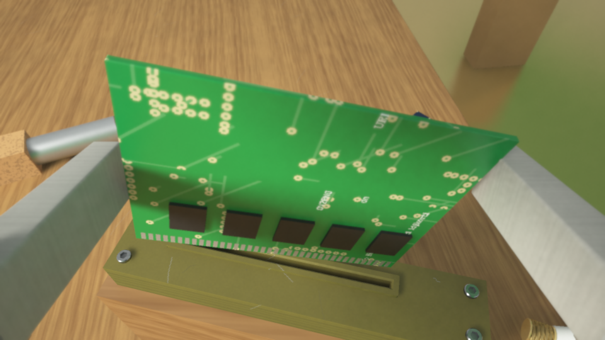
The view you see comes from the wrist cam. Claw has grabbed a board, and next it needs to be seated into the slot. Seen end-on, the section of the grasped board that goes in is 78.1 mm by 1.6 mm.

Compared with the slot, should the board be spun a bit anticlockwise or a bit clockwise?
clockwise
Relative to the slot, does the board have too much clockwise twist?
No.
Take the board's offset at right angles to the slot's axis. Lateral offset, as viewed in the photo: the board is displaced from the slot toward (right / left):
Left
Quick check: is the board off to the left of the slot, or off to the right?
It's off to the left.
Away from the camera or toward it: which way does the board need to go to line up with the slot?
away
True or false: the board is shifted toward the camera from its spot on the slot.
True
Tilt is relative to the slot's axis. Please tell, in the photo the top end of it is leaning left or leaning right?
right
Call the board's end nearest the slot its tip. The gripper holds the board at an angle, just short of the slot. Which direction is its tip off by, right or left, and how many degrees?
Left, 13.4 degrees
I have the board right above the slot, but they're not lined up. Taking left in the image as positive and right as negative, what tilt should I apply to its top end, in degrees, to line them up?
13.4°
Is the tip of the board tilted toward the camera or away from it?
away
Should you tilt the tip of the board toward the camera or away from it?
toward
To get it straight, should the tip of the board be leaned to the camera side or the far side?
Lean it 3.4° to the camera side.
